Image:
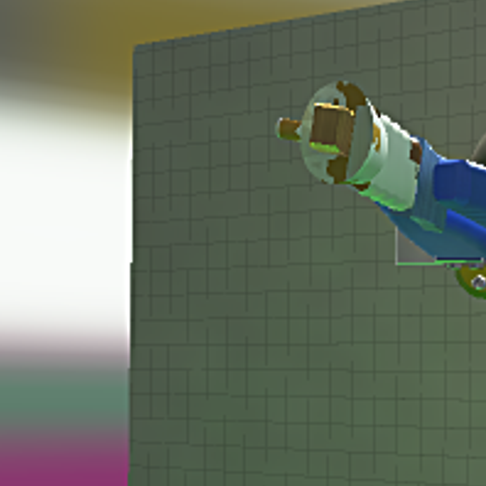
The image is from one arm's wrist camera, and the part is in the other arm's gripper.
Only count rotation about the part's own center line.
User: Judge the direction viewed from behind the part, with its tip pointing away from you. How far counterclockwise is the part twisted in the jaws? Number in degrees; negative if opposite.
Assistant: 10
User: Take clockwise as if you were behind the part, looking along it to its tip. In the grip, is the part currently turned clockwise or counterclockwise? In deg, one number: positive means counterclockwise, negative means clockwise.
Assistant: 10
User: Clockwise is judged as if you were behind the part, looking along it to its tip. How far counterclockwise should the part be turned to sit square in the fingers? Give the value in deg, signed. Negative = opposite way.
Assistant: -10
